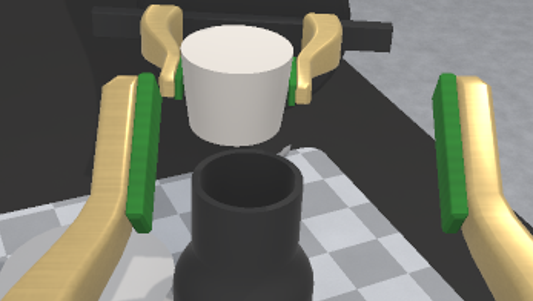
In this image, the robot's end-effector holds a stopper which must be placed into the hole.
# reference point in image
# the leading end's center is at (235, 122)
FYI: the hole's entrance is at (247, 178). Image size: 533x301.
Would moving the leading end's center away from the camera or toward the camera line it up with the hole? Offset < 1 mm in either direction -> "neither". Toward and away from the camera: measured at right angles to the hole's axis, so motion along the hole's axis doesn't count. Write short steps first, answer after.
Leading end at (235, 122), hole at (247, 178)
Gap along the axis ≈ 26.8 mm
Pushed straight in, it lands at (233, 187)
Its miss has a component of 9.3 px toward the camera
Scale that way ≈ 1.62 px/mm
Offset = 9.3 / 1.62 = 5.7 mm
Answer: Away
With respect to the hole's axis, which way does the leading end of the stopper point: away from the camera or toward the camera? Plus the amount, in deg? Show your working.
Leading end at (235, 122)
20 mm back along its center line: (236, 68)
If it were straight, that would be at (236, 68)
The difference has a component of 0.0 px toward the camera
At about 1.4 px/mm, that's 0.0 / 1.4 = 0.0 mm
Its upper end leans asin(0.0 / 20) = 0° that way
Answer: 0 deg
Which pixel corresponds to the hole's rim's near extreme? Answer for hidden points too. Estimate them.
(247, 207)
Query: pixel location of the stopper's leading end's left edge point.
(189, 120)
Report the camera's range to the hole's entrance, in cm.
29.6 cm
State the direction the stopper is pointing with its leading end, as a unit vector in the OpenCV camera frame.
[-0.06, 0.87, 0.49]
